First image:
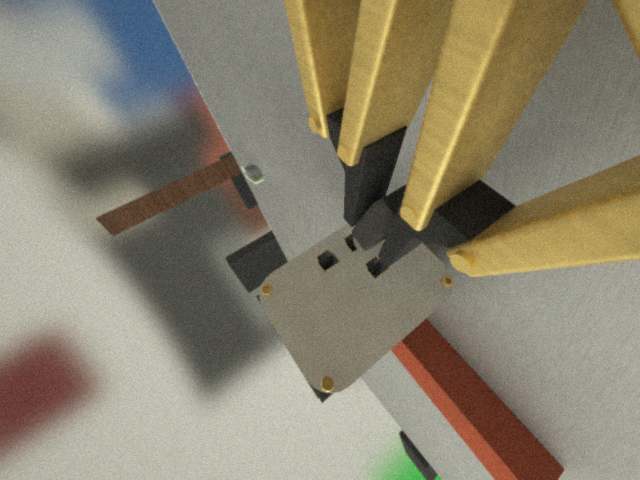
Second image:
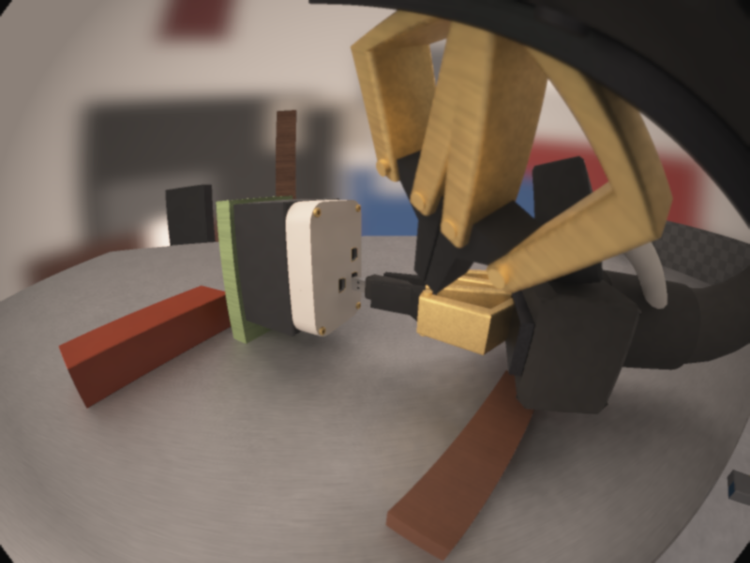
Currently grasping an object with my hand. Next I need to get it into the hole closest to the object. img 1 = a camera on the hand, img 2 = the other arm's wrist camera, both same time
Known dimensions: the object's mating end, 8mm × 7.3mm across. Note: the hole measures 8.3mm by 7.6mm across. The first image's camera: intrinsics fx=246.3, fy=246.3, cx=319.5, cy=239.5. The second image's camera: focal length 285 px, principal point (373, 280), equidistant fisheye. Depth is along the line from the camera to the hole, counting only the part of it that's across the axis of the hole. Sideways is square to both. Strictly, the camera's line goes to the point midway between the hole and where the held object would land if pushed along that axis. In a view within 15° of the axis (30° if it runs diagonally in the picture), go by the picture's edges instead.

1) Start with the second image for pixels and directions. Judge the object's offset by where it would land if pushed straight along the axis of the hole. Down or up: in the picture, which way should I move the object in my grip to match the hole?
up

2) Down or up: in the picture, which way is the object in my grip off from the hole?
down

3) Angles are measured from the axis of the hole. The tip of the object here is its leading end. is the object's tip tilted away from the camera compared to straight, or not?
yes

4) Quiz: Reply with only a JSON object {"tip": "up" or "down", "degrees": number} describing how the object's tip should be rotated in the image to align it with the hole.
{"tip": "down", "degrees": 4}

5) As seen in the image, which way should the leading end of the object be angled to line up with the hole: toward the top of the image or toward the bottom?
bottom

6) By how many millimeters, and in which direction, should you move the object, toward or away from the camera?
1.9 mm away from the camera

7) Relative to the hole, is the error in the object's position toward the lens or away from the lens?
Toward the lens
